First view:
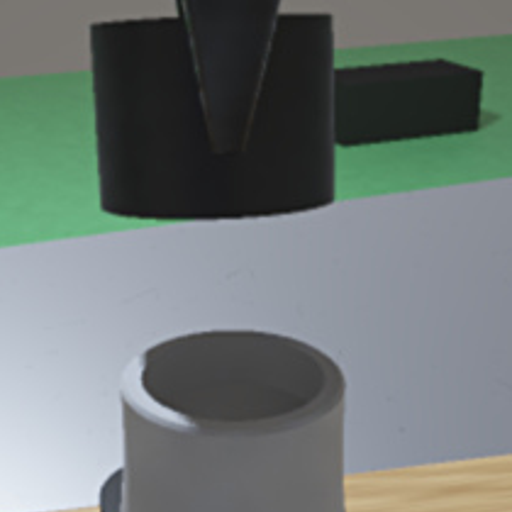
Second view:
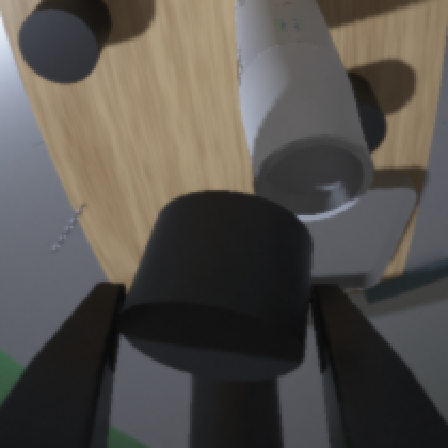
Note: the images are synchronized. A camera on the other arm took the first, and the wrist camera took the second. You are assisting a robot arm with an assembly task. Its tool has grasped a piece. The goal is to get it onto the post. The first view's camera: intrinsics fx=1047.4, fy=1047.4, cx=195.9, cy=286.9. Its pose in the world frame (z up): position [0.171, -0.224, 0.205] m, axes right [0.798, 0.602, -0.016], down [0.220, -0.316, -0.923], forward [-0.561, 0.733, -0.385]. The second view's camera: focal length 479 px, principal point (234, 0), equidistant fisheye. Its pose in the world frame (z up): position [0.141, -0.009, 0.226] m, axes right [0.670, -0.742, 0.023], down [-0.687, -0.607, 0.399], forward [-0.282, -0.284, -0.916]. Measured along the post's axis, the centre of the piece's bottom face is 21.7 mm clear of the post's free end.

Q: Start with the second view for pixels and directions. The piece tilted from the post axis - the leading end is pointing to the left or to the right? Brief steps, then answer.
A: Leading end at (233, 242)
30 mm back along its center line: (210, 341)
If it were straight, that would be at (235, 342)
The difference has a component of 25.0 px to the left
At about 4.51 px/mm, that's 25.0 / 4.51 = 5.5 mm
Its back end leans asin(5.5 / 30) = 11° that way, so its leading end points to the right
So: Right
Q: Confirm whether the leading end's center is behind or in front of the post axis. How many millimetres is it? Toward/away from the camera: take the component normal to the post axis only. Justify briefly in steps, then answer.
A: The second view: leading end at (233, 242), post at (315, 183)
The first view: leading end at (217, 203), post at (232, 375)
Let g be the gap along the axis, d the offset away from the second view's camera, and s the offset to the right in the second view
s ≈ -24.6 mm
In the second view it looks 11.3 mm out along the axis: 0.73 g + 0.68 d + 0.08 s = 11.3
In the first view it looks -2.6 mm across the axis (right is positive): -0.97 d + 0.25 s = -2.6
Solving: g = 21.6 mm, d = -3.7 mm
So: In front, 3.7 mm
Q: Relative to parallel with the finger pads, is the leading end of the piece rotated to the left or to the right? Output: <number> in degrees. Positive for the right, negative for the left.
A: 11
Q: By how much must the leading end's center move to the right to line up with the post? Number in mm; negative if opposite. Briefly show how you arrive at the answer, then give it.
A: Leading end at (233, 242), post at (315, 183)
Gap along the axis ≈ 21.7 mm
Pushed straight on, it lands at (231, 185)
Its miss has a component of 83.4 px to the left
Scale that way ≈ 3.39 px/mm
Offset = 83.4 / 3.39 = 24.6 mm
So: 24.6
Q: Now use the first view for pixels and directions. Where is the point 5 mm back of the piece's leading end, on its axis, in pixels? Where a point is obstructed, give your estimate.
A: (216, 175)
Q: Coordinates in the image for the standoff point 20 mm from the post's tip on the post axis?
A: (232, 262)
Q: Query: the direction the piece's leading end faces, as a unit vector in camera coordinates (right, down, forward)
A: [0.04, 0.98, 0.21]
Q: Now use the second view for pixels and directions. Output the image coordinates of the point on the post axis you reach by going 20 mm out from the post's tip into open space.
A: (326, 234)
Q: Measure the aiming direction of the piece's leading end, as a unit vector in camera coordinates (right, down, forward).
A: [0.16, -0.40, 0.90]
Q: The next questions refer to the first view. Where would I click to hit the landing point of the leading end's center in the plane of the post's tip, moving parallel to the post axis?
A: (218, 313)
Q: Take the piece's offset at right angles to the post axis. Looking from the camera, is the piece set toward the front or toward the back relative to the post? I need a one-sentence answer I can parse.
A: It is set toward the back.
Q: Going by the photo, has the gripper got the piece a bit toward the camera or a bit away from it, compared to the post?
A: A bit away from the camera, 24.8 mm.
